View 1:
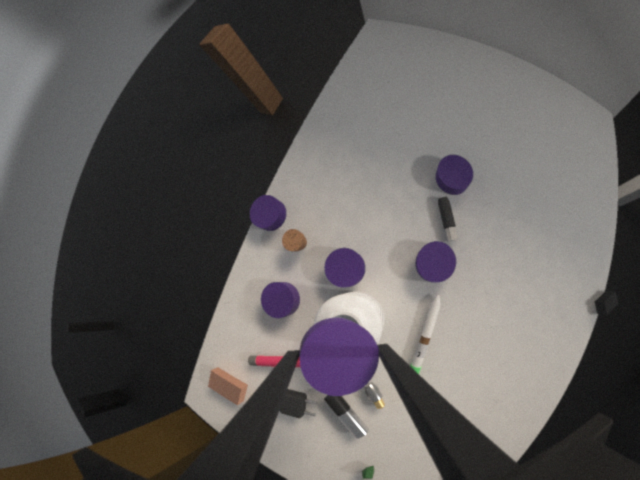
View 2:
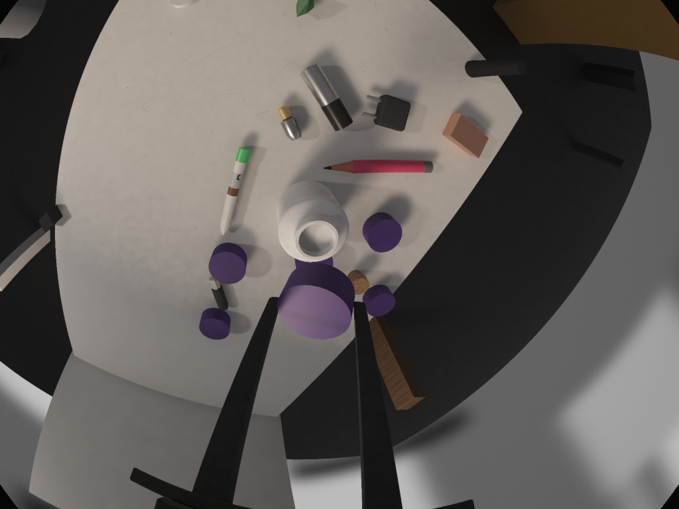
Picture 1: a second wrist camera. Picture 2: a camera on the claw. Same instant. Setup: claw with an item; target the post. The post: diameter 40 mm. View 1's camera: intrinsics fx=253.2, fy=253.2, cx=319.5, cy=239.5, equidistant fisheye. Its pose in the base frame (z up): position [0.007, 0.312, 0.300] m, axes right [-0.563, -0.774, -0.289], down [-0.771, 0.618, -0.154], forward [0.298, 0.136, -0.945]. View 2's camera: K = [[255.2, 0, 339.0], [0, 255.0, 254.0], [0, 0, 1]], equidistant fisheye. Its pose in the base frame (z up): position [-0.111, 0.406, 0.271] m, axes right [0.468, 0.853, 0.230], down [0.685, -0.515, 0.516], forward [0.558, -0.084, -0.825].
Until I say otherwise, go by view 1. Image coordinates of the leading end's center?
(334, 351)
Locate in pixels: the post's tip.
(343, 332)
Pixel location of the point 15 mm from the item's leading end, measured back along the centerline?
(338, 357)
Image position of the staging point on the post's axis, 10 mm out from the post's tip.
(340, 334)
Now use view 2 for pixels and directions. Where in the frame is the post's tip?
(317, 240)
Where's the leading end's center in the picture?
(320, 291)
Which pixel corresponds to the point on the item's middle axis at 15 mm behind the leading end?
(315, 307)
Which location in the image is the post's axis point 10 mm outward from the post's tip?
(319, 246)
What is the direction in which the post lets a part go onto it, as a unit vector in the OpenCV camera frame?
[-0.23, -0.52, 0.83]
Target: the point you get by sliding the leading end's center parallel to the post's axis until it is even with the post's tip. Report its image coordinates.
(307, 241)
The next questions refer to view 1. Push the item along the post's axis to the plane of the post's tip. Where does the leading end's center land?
(352, 331)
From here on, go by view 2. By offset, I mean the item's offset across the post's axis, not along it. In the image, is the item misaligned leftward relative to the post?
Yes
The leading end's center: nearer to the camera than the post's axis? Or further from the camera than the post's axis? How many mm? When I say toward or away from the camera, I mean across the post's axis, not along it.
nearer, 1.8 mm
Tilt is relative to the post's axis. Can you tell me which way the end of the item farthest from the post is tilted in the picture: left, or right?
Left
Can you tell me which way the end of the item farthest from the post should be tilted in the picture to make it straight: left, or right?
Right
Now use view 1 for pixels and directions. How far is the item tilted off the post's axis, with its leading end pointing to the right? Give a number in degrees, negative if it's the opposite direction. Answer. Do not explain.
-22
